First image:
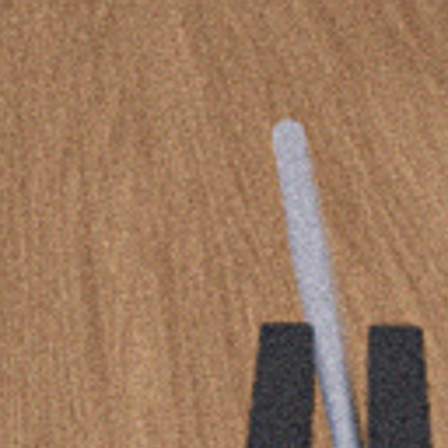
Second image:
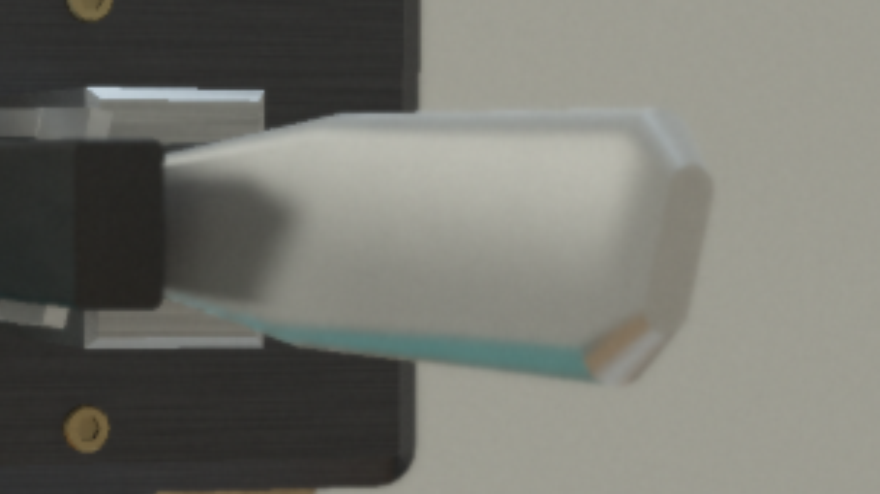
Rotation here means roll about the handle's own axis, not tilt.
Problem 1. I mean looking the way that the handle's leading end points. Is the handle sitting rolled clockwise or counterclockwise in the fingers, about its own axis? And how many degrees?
Counterclockwise, 13°

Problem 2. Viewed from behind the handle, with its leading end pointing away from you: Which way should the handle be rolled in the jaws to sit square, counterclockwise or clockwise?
Clockwise

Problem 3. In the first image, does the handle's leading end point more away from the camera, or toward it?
Away
